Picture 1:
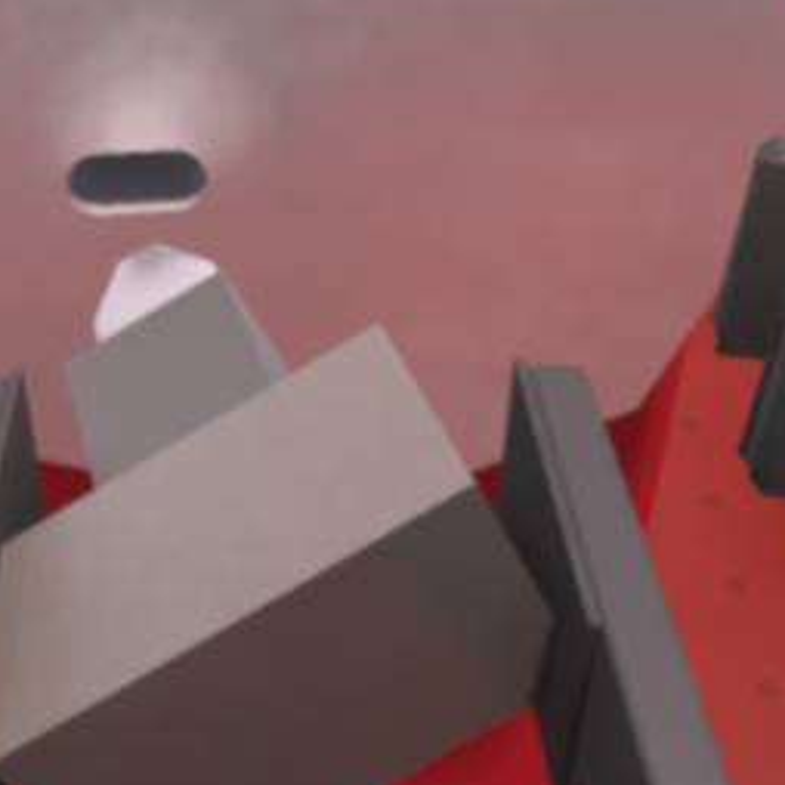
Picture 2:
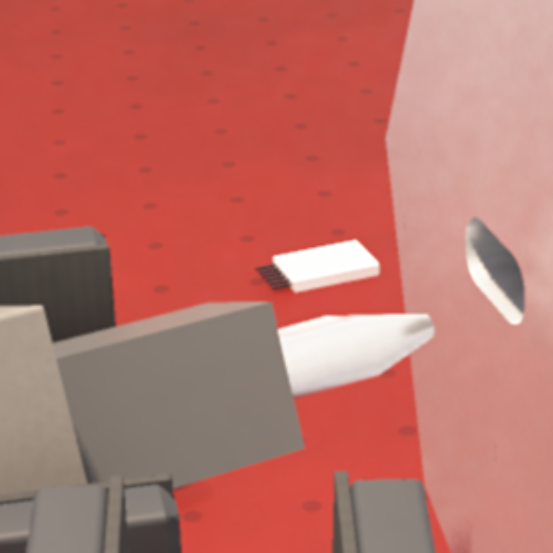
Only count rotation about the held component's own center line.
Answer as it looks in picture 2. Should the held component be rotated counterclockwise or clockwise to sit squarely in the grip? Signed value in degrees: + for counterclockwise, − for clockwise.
-26
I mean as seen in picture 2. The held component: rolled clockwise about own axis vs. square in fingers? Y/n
No
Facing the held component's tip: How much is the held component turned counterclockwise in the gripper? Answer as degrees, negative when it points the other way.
-26
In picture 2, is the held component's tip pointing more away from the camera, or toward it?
Away
